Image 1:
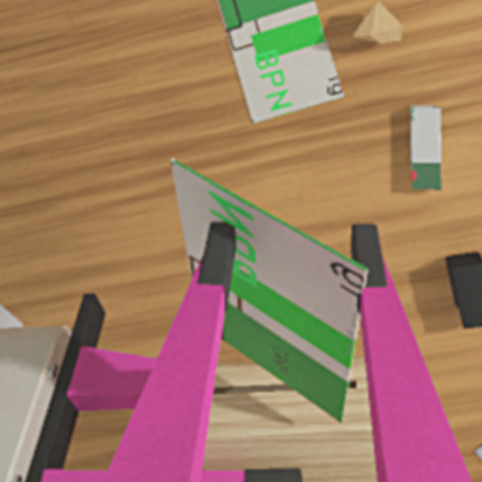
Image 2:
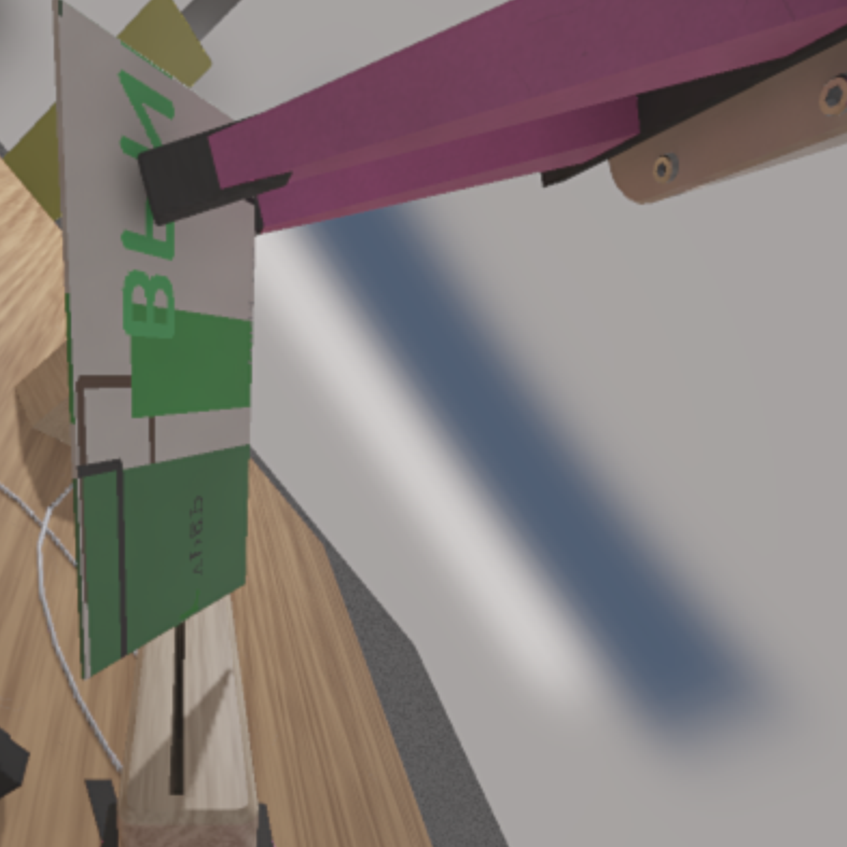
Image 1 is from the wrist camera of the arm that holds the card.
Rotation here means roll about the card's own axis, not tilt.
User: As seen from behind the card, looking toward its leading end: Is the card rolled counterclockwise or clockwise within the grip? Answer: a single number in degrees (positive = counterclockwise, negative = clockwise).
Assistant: -31
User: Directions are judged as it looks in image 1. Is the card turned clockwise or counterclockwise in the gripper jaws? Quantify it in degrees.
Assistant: clockwise, 31 degrees
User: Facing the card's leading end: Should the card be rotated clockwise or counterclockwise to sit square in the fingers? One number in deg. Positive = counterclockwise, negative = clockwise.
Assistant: -31
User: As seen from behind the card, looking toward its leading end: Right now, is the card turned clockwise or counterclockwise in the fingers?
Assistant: clockwise
